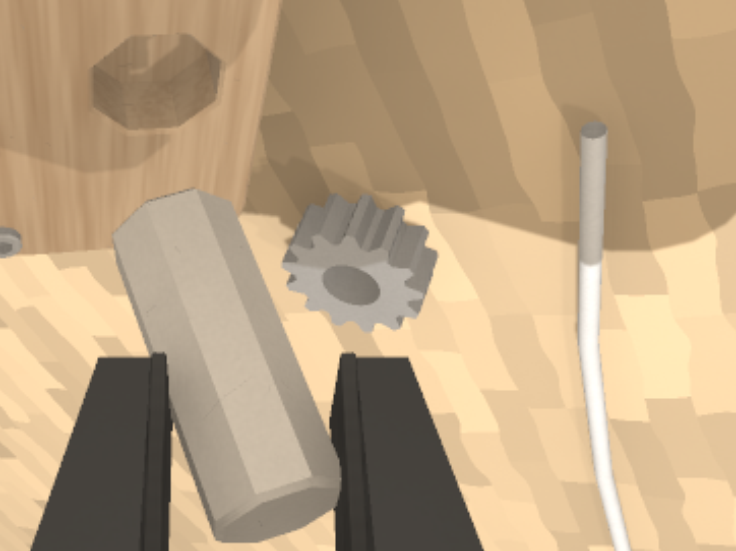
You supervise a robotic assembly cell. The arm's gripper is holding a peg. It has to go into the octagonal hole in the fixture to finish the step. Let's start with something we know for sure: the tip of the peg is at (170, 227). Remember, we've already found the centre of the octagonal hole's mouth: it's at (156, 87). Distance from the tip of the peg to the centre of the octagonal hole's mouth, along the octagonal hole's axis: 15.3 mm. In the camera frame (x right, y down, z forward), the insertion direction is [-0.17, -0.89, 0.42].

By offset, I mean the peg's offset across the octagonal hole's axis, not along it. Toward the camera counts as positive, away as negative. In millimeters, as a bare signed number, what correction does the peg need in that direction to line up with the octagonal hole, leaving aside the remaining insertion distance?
10.7
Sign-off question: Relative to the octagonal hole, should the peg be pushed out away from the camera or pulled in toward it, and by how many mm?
In toward the camera, 10.7 mm
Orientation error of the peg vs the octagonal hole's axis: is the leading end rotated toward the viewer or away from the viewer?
Toward
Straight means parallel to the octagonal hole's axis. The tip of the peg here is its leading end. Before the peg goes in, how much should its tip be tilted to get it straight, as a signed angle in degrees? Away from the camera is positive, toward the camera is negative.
+3°
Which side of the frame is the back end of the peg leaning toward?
Right
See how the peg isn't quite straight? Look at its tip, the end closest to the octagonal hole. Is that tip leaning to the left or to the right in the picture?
Left
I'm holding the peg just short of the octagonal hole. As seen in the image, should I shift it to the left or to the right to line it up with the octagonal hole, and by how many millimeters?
To the right, 1.5 mm
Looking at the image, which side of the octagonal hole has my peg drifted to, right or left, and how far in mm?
Left, 1.5 mm
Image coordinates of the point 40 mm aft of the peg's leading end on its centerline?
(269, 481)
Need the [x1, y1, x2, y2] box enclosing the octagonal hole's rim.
[92, 37, 221, 132]
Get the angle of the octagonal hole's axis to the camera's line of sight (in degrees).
47 degrees
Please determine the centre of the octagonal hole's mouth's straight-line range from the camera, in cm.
15.4 cm
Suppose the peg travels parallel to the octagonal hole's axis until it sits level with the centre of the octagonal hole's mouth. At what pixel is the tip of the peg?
(155, 142)
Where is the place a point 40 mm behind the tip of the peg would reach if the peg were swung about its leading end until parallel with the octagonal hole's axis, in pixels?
(218, 490)
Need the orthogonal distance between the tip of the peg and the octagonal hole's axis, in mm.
10.8 mm
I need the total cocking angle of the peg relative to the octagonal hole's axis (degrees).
10 degrees
